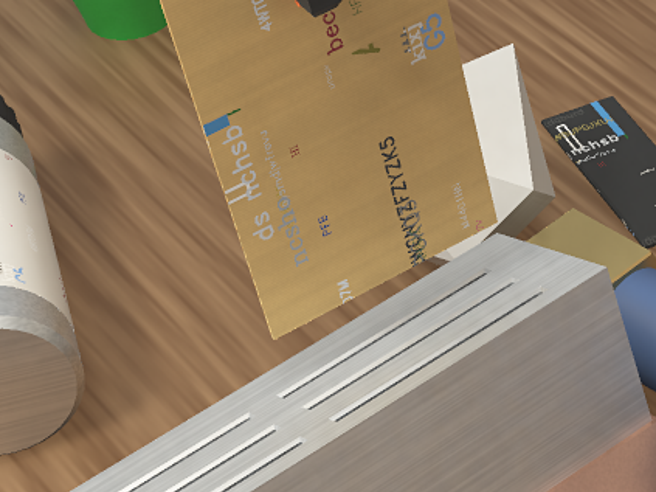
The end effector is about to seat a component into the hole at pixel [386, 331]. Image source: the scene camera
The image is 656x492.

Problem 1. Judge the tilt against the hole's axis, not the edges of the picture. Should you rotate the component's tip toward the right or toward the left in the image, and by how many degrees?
Toward the right, 3°
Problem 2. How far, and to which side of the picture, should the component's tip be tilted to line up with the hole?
3° to the right
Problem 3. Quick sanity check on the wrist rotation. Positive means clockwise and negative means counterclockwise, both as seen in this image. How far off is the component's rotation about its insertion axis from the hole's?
9°
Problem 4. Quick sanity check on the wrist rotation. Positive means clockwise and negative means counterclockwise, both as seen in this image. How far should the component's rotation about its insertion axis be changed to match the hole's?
-9°
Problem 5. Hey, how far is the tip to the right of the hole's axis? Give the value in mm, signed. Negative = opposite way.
3.7
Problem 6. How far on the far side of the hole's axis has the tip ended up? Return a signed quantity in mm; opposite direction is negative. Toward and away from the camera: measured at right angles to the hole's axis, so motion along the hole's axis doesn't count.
-3.0
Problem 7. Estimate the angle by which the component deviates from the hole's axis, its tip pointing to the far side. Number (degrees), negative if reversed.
14
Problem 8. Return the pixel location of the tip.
(386, 279)
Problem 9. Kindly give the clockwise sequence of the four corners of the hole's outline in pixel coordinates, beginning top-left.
(283, 392), (481, 271), (485, 273), (287, 394)
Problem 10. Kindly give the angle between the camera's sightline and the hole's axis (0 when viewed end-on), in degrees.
65
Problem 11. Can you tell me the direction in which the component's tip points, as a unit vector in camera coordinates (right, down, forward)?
[0.14, 0.67, 0.73]
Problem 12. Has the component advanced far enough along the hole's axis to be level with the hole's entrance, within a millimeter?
No
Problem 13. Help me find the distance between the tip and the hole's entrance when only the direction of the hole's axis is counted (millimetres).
12.4
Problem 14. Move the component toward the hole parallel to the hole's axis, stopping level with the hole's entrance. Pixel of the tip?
(405, 331)
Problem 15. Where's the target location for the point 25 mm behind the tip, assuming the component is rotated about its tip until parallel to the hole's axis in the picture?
(348, 170)
